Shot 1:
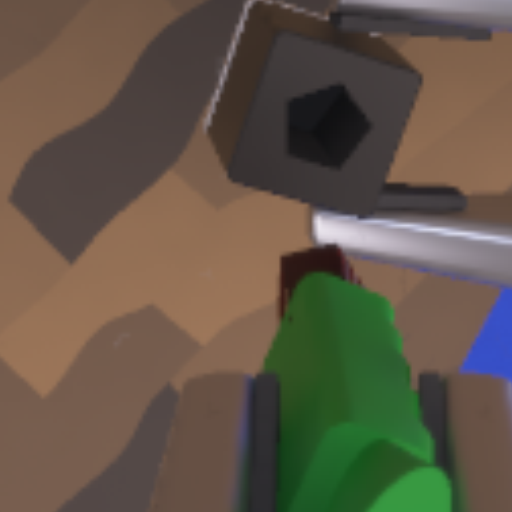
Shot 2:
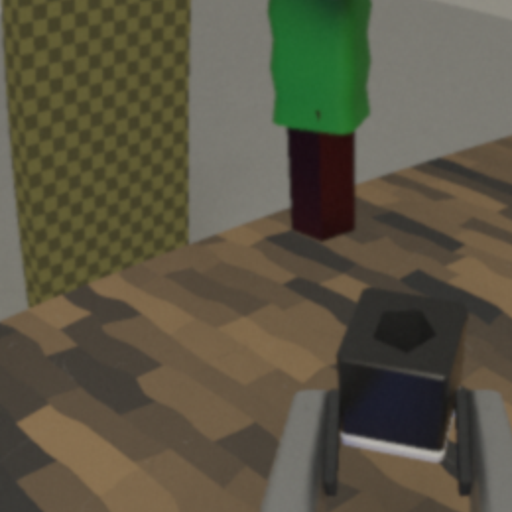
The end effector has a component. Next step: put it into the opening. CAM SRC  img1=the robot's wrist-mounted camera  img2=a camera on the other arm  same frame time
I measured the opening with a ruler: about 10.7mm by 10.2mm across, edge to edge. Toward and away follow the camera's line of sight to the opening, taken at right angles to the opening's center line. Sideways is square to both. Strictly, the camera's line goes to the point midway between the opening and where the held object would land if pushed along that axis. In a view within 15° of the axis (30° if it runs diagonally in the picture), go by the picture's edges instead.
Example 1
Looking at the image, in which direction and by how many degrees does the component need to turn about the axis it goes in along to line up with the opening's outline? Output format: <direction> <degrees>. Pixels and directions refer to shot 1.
counterclockwise 4
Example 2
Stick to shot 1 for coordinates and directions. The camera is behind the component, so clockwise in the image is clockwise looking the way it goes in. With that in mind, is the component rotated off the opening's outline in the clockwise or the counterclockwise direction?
It's rotated off in the clockwise direction.
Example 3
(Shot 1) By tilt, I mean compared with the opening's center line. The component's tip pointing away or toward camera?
away
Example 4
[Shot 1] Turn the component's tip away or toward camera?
toward
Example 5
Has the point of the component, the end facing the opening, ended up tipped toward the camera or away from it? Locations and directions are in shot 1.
Away from it
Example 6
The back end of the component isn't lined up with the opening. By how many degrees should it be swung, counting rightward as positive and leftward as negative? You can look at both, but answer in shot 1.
+5°
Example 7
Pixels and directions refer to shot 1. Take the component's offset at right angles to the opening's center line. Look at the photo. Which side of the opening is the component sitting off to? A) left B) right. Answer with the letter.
A
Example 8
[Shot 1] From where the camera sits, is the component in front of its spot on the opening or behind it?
behind
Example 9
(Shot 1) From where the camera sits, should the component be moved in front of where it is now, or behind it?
in front
